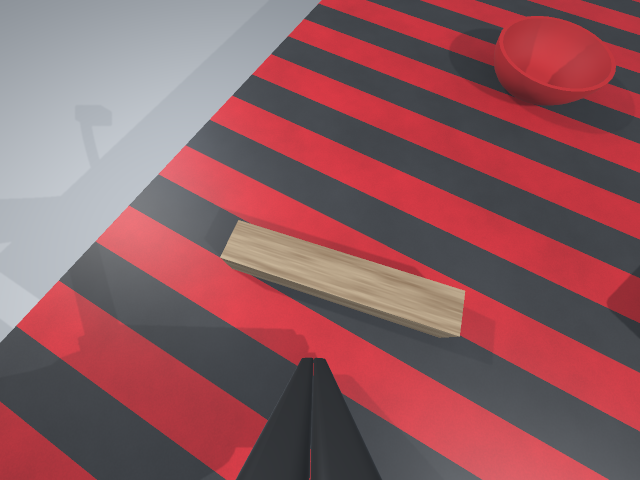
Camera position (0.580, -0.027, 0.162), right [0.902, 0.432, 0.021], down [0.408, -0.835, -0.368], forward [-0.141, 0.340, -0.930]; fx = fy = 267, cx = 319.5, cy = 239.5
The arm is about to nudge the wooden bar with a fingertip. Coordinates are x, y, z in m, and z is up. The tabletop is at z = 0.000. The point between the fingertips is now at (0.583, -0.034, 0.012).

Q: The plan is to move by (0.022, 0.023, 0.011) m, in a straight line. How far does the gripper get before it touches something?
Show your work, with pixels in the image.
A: Path of the gripper's tip: (313, 360) to (373, 337)
Height above the table: 0.012 m to 0.022 m
Nothing is in the way.
Answer: All the way
